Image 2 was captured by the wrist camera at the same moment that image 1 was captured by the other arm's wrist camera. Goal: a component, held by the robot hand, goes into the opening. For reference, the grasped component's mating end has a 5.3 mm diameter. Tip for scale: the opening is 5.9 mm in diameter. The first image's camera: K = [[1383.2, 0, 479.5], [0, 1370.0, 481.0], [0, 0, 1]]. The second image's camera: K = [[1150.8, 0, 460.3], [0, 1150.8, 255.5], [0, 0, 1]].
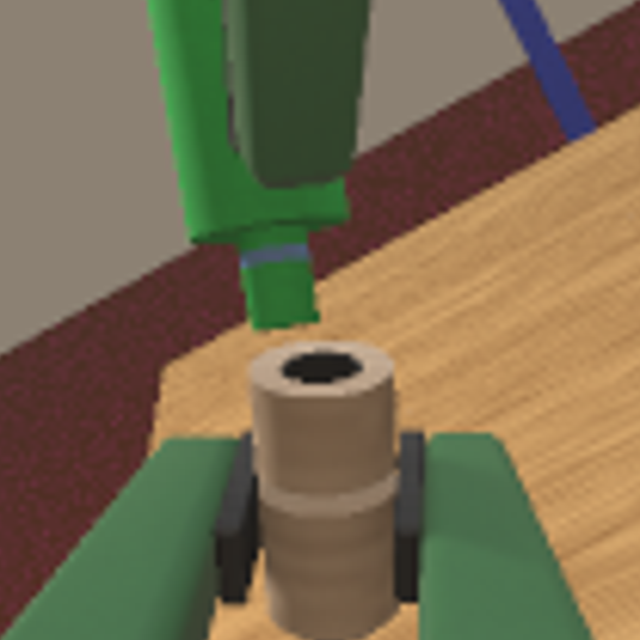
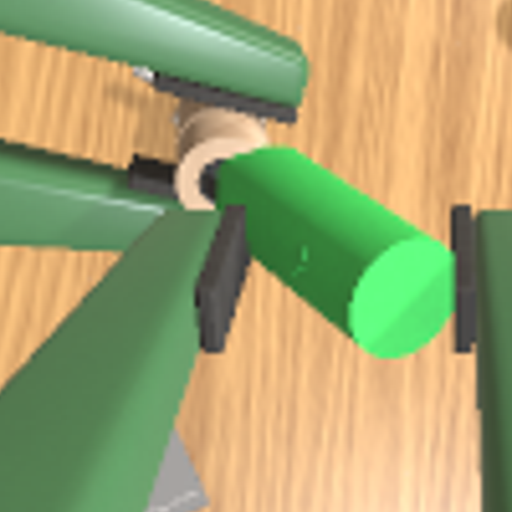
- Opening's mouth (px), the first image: (321, 367)
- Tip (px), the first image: (286, 326)
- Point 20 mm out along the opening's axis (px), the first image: (307, 111)
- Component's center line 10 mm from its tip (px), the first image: (264, 198)
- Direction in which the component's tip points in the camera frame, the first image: [0.15, 0.98, 0.09]
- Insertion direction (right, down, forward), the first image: [0.00, 0.88, 0.47]
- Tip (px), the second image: (236, 175)
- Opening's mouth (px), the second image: (226, 182)
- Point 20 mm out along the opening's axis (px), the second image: (232, 263)
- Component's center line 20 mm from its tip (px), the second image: (324, 239)
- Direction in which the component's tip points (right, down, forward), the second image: [-0.59, -0.38, 0.71]
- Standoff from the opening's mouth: 3.2 mm
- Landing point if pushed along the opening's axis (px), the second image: (235, 164)
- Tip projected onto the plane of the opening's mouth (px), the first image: (288, 364)
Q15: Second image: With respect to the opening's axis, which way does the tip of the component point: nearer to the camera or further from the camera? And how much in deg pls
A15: 1° further
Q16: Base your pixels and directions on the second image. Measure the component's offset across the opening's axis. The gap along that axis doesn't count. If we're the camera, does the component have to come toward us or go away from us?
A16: away from us
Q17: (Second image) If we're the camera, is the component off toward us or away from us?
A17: toward us
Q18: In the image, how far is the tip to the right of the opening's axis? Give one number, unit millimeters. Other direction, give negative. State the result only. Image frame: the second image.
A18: 1.3
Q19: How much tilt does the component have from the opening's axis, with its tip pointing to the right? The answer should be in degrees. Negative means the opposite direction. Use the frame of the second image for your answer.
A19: -24
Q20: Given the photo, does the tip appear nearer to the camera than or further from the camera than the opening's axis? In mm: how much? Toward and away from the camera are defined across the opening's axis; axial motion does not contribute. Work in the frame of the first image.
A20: 0.8 mm further
